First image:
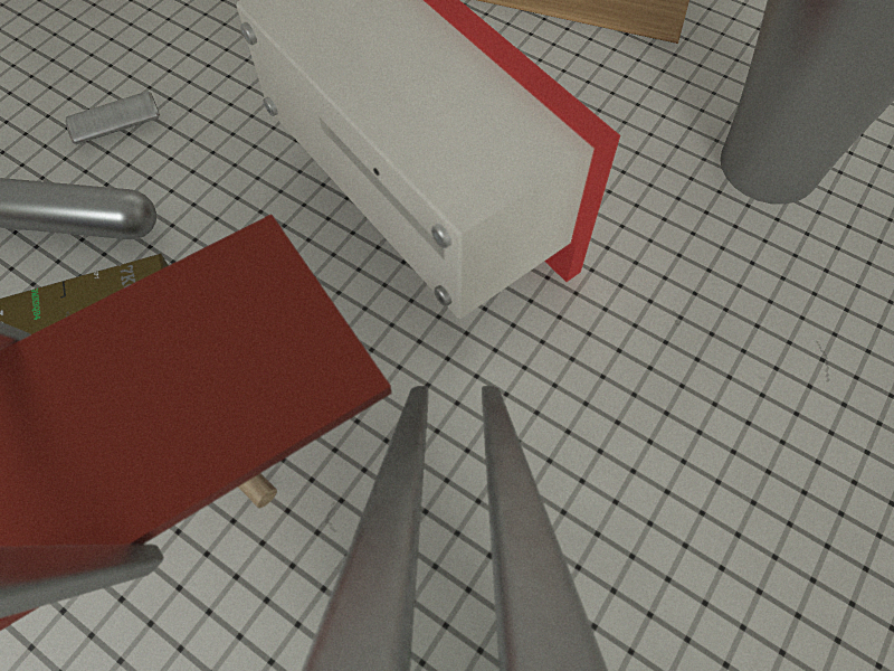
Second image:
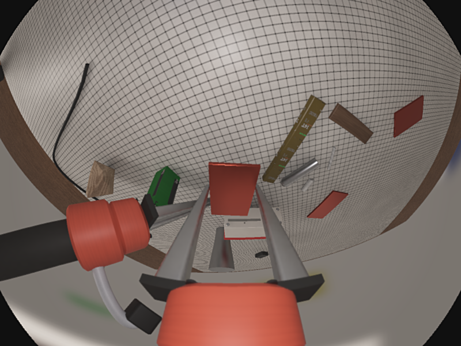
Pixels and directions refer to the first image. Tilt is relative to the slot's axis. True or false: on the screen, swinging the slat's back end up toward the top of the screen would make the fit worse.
True

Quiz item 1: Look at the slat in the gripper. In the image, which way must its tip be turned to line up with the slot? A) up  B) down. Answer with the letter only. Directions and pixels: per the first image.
A

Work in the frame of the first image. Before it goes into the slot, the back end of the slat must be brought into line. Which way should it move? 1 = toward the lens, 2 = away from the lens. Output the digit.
1

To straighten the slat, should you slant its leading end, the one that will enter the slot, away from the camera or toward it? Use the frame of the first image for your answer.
away

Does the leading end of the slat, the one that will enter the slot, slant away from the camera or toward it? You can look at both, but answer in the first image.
toward

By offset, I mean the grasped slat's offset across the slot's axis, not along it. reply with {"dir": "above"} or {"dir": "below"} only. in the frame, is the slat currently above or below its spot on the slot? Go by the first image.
{"dir": "below"}

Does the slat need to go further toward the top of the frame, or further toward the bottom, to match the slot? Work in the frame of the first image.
Further toward the top

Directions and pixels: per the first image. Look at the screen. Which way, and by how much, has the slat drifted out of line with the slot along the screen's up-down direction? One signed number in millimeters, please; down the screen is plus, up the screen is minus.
+15.3 mm

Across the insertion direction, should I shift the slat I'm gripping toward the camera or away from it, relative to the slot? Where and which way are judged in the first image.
I should shift it away from the camera.

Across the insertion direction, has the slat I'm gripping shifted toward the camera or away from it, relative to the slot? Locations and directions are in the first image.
It has shifted toward the camera.
